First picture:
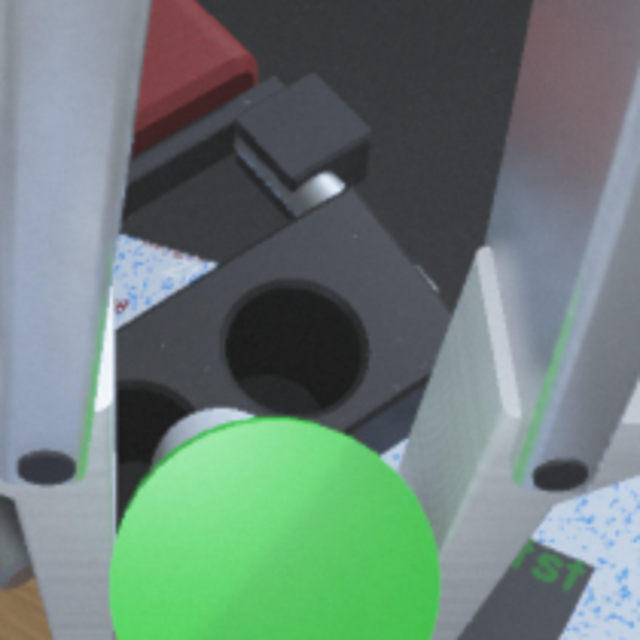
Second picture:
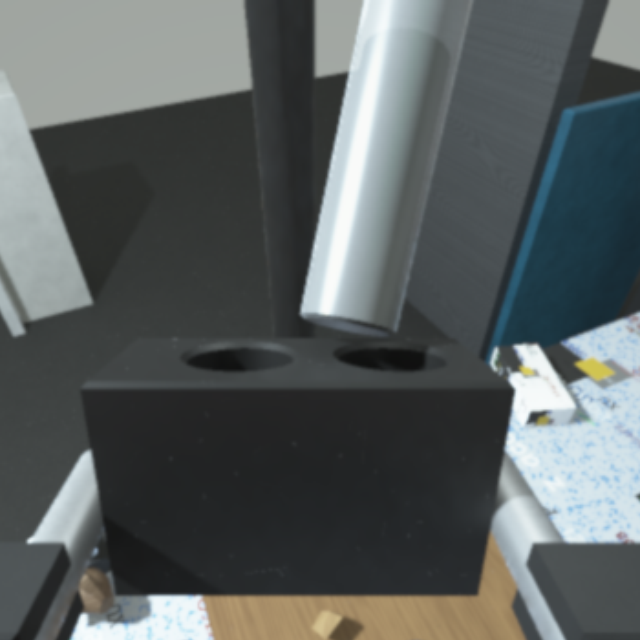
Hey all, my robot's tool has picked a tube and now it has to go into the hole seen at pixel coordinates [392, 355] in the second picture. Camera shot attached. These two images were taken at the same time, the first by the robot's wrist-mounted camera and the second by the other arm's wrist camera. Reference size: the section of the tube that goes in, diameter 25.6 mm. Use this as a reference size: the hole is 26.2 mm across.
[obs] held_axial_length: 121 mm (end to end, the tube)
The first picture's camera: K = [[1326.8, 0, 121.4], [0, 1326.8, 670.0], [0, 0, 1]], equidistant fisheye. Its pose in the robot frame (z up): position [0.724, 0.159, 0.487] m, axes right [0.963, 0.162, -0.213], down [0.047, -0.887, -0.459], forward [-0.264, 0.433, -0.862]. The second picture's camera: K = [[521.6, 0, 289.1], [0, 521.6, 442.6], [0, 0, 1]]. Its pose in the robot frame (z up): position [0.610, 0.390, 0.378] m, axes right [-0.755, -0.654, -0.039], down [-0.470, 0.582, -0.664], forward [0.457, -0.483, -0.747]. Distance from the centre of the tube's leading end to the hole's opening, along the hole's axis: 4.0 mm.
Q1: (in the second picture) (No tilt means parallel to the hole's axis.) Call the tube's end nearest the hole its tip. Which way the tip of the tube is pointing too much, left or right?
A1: It points too much to the left.
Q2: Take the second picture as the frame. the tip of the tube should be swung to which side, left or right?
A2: right
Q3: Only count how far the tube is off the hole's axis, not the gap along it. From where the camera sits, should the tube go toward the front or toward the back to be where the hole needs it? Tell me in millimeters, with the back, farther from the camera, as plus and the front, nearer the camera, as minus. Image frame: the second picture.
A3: -12 mm
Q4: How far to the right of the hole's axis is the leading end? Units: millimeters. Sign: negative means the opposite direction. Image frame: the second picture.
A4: -12
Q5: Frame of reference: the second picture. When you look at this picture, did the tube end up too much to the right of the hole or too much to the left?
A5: left
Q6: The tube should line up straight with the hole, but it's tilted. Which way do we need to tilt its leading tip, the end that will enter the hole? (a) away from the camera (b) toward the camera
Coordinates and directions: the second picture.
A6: a
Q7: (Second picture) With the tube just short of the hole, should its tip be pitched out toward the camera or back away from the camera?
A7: Back away from the camera
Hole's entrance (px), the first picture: [132, 452]
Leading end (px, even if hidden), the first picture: [220, 478]
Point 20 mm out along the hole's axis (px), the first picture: [132, 420]
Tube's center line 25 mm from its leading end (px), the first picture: [227, 491]
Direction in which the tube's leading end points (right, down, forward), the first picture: [0.03, -0.23, 0.97]
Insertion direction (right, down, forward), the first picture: [0.01, 0.11, 0.99]
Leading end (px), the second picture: [347, 327]
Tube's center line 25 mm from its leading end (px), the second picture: [368, 230]
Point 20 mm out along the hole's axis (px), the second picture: [399, 269]
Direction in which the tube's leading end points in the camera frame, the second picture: [-0.20, 0.97, 0.14]
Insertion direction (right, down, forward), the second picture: [0.00, 0.91, 0.41]
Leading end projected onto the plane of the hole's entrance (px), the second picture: [346, 341]
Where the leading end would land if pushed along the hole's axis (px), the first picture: [219, 484]
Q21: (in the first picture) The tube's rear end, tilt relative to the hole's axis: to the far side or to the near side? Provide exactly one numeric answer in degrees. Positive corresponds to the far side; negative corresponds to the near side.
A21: -19
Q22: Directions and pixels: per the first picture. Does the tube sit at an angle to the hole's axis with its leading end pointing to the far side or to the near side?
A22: Far side
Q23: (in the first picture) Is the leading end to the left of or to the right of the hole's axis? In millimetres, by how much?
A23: 16 mm right
